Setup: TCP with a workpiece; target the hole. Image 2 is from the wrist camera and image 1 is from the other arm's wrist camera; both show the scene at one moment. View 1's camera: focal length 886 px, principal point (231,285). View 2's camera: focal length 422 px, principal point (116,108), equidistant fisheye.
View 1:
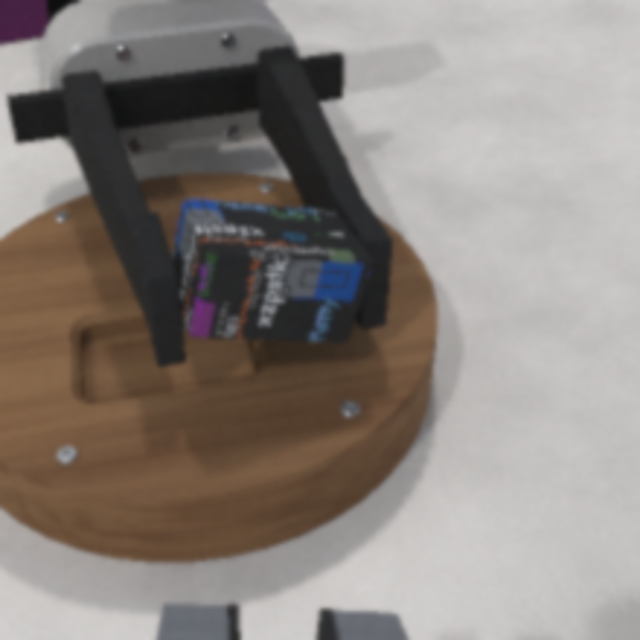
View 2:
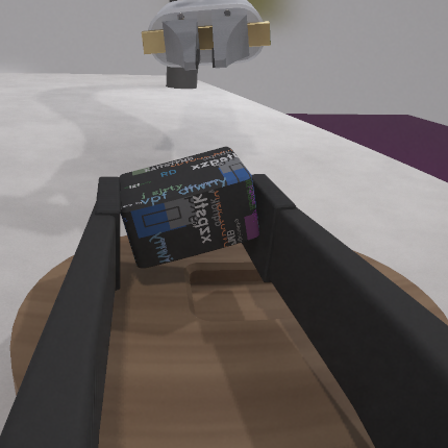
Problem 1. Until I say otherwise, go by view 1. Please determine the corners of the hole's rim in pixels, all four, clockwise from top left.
(77,319), (240,295), (262,372), (80,401)
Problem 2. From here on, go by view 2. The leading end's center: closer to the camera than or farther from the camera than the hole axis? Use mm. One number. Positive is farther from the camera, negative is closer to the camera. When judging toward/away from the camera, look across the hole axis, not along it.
4.8
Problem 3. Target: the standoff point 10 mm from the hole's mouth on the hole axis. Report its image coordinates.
(263,261)
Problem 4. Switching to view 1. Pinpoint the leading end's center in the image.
(256,311)
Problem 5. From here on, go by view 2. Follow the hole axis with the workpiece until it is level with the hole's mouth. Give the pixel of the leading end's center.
(189,272)
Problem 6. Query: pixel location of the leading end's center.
(193,233)
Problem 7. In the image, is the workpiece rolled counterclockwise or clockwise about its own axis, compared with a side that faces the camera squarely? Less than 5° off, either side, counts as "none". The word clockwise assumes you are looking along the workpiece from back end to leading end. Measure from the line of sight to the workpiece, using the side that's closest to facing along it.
none
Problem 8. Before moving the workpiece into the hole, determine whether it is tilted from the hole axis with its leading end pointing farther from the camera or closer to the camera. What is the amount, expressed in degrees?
11° farther
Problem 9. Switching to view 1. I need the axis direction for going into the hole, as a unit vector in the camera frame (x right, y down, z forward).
[0.06, 0.79, 0.61]
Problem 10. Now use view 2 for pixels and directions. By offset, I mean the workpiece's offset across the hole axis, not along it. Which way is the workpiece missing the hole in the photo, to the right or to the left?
It's missing it to the left.
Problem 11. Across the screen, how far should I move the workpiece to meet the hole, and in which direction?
23.8 mm to the right
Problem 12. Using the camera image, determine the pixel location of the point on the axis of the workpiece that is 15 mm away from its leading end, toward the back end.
(184,194)
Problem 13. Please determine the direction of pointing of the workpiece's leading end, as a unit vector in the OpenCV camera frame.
[0.26, 0.93, 0.25]
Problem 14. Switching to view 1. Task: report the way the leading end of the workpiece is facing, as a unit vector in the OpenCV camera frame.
[-0.20, 0.86, 0.47]
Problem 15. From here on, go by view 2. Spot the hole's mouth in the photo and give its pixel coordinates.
(258,287)
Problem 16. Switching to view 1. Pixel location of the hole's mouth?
(165,344)
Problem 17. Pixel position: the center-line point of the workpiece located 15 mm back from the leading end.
(270,254)
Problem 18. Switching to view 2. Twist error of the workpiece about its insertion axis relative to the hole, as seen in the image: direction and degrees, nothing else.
counterclockwise 4°
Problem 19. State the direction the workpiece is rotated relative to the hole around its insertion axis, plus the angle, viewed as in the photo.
counterclockwise, 4°
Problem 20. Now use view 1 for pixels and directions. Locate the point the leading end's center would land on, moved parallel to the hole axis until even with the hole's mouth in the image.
(259,358)
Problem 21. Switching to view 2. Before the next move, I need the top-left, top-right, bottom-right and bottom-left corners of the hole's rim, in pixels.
(188,265), (304,262), (335,309), (197,317)
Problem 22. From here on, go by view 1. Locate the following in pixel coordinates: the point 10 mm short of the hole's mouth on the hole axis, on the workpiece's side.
(161,314)
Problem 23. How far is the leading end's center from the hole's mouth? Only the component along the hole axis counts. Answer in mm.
14.9 mm
